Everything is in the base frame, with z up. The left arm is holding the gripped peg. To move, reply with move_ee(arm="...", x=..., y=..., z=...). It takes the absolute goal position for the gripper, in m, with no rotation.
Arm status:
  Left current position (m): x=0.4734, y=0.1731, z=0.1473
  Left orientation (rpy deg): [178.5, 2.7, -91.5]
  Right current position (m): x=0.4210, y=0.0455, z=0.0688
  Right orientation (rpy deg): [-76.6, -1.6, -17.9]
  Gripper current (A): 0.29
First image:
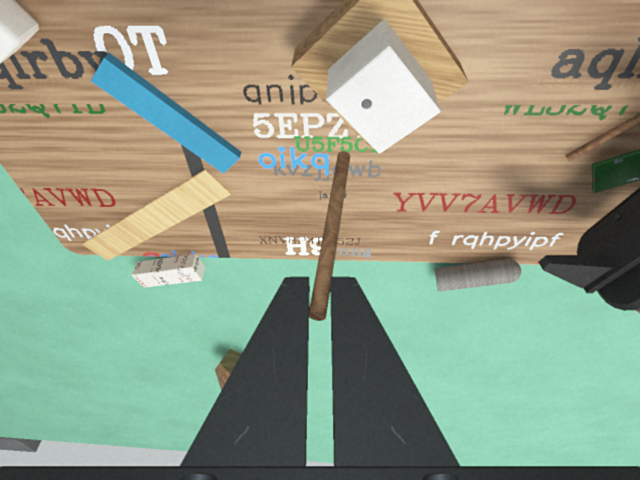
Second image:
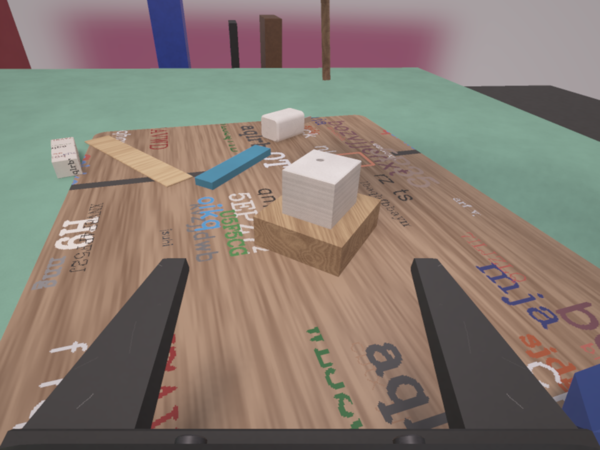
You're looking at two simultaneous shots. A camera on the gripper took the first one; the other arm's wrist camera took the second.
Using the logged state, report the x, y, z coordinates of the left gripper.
x=0.4734, y=0.1731, z=0.1473
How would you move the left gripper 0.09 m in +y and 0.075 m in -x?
move_ee(arm="left", x=0.3984, y=0.2631, z=0.1473)
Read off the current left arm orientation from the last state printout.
[178.5, 2.7, -91.5]
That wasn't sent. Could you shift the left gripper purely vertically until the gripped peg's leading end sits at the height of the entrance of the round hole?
move_ee(arm="left", x=0.4734, y=0.1731, z=0.1036)
